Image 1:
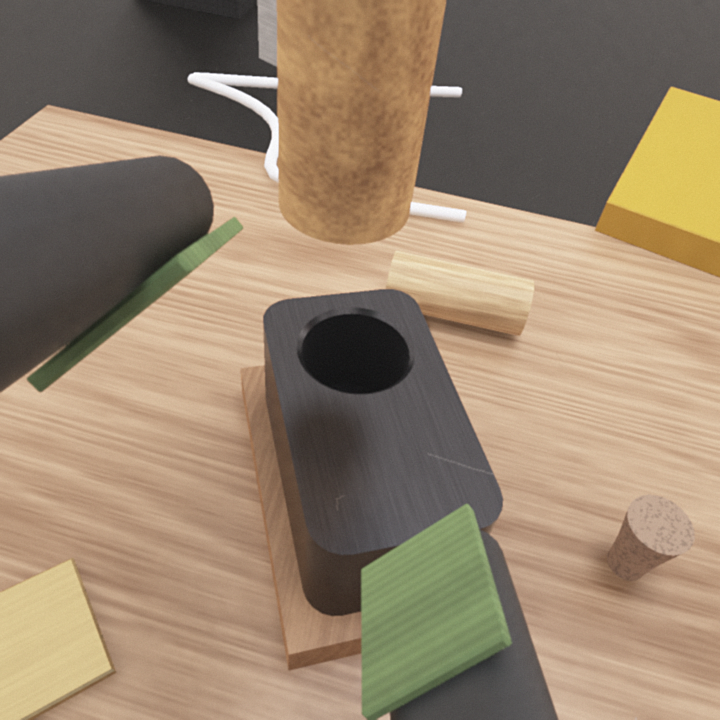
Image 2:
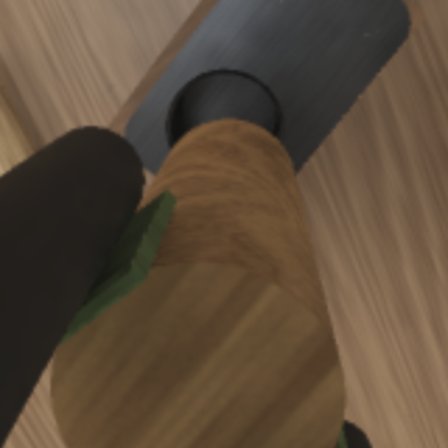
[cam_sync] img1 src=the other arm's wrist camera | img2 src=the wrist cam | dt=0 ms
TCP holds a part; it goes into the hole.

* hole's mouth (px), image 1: (356, 348)
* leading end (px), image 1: (344, 203)
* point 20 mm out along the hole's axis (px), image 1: (363, 291)
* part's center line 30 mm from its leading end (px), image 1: (356, 62)
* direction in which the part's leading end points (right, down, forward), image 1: [-0.09, 0.67, 0.74]
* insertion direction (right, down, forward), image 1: [-0.09, 0.67, 0.74]
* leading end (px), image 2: (228, 186)
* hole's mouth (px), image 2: (224, 128)
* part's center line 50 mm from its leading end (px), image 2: (217, 262)
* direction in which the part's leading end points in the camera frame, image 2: [0.00, -0.34, 0.94]
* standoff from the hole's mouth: 42.9 mm
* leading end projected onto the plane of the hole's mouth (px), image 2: (233, 150)
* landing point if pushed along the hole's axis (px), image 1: (333, 341)

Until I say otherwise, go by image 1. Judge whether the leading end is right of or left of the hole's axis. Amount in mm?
left, 6.2 mm

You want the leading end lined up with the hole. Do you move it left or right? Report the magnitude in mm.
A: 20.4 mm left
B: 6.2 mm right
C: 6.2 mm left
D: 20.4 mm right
B

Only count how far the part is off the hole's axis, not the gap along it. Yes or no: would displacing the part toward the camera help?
Yes

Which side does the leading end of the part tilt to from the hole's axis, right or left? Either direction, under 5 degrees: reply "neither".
neither

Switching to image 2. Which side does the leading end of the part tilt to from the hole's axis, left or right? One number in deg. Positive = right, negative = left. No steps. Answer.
0
